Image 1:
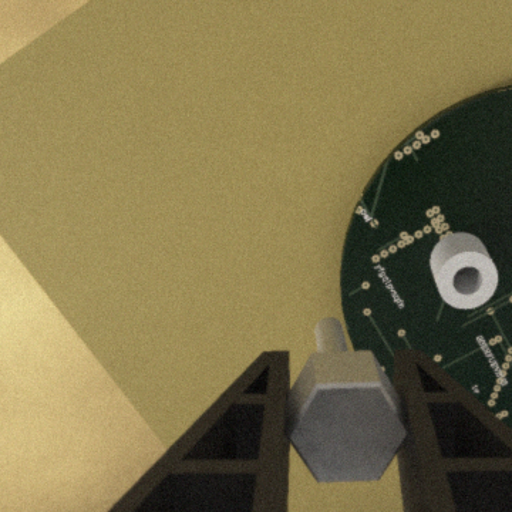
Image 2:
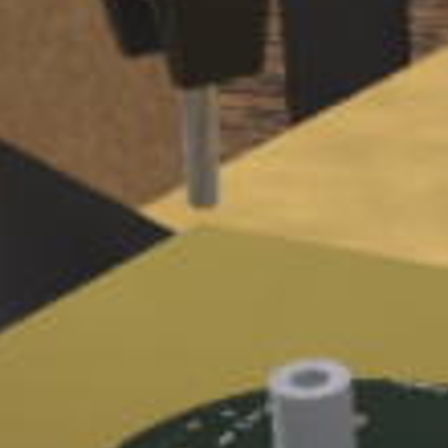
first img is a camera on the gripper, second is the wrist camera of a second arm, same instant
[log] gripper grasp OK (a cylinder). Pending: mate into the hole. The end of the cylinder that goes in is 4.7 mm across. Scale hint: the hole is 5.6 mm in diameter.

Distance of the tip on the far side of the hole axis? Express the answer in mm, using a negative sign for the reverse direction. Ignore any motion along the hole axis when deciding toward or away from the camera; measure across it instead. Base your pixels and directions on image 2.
23.5
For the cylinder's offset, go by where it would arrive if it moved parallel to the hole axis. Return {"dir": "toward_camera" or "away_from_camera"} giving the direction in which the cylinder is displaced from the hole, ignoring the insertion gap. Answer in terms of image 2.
{"dir": "away_from_camera"}
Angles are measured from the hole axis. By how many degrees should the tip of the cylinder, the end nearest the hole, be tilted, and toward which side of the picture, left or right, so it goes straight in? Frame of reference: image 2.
5° to the right
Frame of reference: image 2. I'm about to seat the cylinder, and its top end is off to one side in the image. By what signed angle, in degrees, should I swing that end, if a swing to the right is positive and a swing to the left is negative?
-5°
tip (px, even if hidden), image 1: [328, 329]
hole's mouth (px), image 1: [467, 280]
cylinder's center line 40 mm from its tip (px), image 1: [346, 425]
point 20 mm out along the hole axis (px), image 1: [485, 320]
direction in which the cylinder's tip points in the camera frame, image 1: [-0.04, -0.42, 0.91]
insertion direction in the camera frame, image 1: [0.00, -0.48, 0.88]
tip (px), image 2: [203, 205]
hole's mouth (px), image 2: [309, 378]
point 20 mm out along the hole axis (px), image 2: [297, 244]
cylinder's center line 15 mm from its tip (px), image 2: [199, 104]
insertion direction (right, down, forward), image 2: [0.00, 0.89, 0.46]
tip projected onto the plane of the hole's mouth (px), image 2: [217, 316]
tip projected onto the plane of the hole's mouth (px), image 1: [327, 292]
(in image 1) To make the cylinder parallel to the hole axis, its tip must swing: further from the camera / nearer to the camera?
nearer
